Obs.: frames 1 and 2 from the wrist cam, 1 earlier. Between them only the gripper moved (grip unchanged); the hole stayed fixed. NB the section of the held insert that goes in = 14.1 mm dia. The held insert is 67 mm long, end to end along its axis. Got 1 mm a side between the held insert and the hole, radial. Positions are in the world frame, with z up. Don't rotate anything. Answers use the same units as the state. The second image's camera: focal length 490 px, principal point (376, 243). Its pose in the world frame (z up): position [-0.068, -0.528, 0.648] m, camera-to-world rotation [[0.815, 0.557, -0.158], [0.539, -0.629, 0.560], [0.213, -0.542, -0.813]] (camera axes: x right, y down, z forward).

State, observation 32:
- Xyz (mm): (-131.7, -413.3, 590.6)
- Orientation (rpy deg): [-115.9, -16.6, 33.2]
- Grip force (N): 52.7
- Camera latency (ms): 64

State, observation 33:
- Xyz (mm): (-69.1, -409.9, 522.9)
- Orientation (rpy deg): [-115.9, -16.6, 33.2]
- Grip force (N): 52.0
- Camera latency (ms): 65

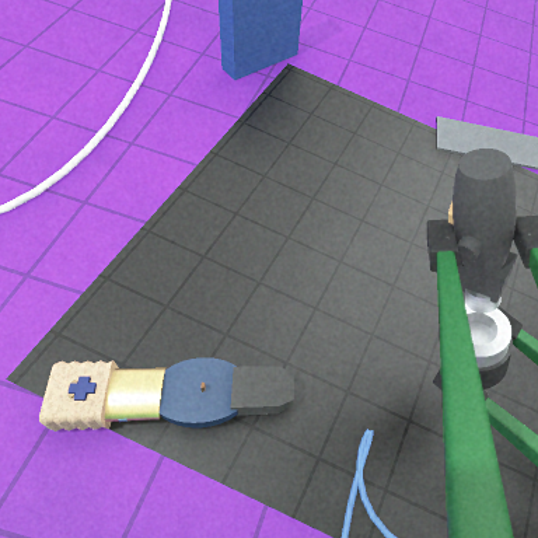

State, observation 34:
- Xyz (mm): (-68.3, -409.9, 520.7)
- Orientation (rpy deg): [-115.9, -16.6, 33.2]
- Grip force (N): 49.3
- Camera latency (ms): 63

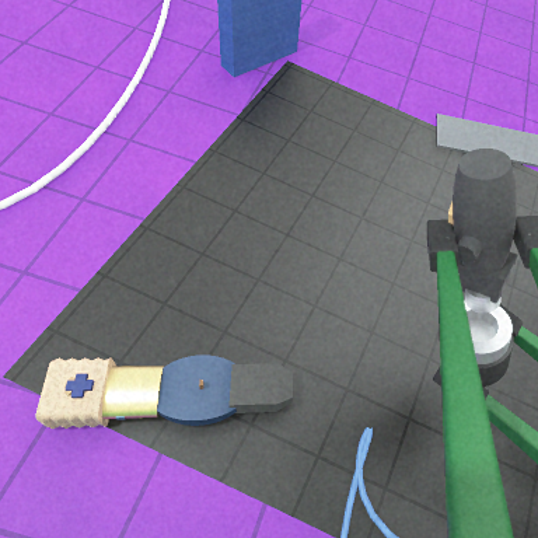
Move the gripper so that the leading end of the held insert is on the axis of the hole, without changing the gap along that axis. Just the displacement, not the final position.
(1.2, -5.1, 0.4)
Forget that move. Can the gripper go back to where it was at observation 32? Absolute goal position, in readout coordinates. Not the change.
(-131.7, -413.3, 590.6)
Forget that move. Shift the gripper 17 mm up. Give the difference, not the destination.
(0.0, 0.0, 17.0)
